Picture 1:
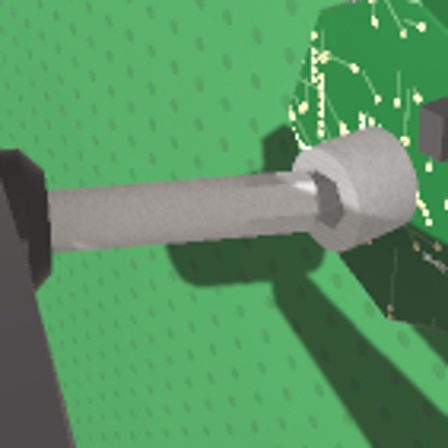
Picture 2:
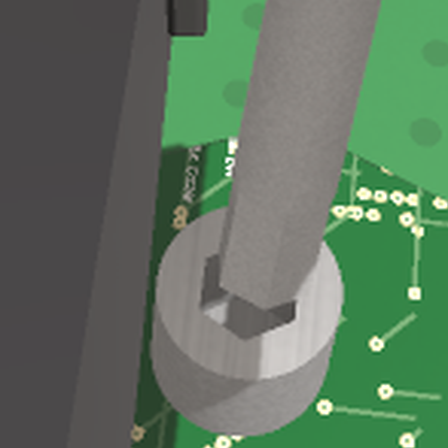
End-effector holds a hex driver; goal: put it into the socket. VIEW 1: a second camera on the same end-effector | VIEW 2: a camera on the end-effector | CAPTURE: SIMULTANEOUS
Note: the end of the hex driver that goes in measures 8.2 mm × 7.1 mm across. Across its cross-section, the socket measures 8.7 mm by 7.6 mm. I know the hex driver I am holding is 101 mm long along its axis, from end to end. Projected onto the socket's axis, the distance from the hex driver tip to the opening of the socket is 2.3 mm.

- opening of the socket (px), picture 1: [324, 200]
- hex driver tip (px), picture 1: [312, 200]
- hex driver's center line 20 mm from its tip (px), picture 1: [168, 212]
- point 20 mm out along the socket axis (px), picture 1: [204, 247]
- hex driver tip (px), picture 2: [262, 277]
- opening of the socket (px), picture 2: [249, 289]
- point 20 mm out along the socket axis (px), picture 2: [270, 161]
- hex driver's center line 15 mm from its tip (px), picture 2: [296, 125]
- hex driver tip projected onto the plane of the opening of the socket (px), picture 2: [260, 290]
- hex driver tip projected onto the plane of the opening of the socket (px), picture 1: [324, 194]
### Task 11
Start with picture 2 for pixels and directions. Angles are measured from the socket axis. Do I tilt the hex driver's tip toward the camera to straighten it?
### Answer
No.
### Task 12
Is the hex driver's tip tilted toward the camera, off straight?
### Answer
Yes.
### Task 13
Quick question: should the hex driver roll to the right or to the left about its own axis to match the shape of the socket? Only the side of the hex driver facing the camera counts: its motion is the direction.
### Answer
left
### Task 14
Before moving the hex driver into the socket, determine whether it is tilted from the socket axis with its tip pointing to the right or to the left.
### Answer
left
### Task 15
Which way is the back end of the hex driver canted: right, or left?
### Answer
It's canted right.
